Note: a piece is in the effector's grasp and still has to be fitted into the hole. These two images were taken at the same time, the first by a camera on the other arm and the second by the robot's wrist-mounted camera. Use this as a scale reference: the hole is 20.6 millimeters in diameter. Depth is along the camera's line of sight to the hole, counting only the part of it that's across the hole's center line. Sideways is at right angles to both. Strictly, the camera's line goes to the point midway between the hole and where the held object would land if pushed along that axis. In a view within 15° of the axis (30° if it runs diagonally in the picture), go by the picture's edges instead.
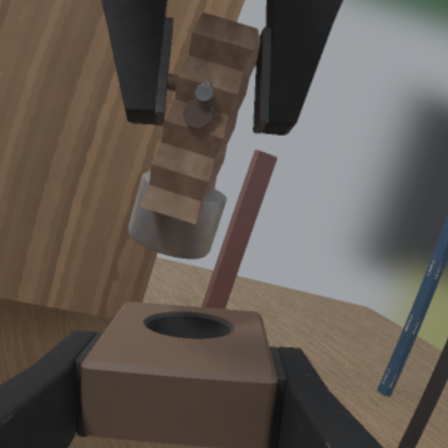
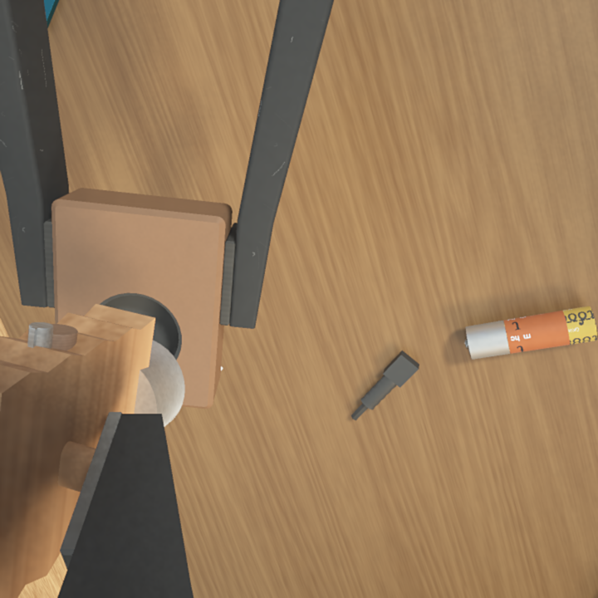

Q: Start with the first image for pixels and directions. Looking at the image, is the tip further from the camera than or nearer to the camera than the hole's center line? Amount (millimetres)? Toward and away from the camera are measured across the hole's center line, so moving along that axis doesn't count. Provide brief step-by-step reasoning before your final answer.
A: The first image: tip at [168, 241], hole at [189, 324]
The second image: tip at [140, 382], hole at [134, 337]
Let g be the gap along the axis, d the offset away from the first image's camera, and s the offset to the right in the first image
s ≈ -6.2 mm
In the first image it looks 19.1 mm out along the axis: 0.96 g + 0.29 d + 0.01 s = 19.1
In the second image it looks 7.3 mm out along the axis: 0.47 g + 0.75 d + 0.47 s = 7.3
Solving: g = 19.5 mm, d = 1.4 mm
Final answer: Further, 1.4 mm
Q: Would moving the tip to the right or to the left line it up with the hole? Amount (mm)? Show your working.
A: Tip at [168, 241], hole at [189, 324]
Gap along the axis ≈ 19.6 mm
Pushed straight in, it lands at [163, 321]
Its miss has a component of 25.4 px to the left
Scale that way ≈ 4.08 px/mm
Offset = 25.4 / 4.08 = 6.2 mm
Final answer: Right, 6.2 mm
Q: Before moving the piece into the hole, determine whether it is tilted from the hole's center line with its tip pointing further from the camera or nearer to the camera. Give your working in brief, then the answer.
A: If it were straight, the piece would be seen about 82° from end-on
It's seen about 72° from end-on
Its rear end leans 82 - 72 = 10° nearer to the camera, so its tip points further from the camera
Final answer: Further
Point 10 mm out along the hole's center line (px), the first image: [191, 284]
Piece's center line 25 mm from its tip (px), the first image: [199, 141]
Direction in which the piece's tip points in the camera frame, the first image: [-0.31, 0.88, 0.37]
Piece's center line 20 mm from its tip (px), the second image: [88, 416]
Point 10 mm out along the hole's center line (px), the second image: [123, 355]
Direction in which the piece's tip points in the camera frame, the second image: [0.21, -0.16, 0.97]
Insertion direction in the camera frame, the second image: [0.00, -0.34, 0.94]
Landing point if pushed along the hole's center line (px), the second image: [161, 343]
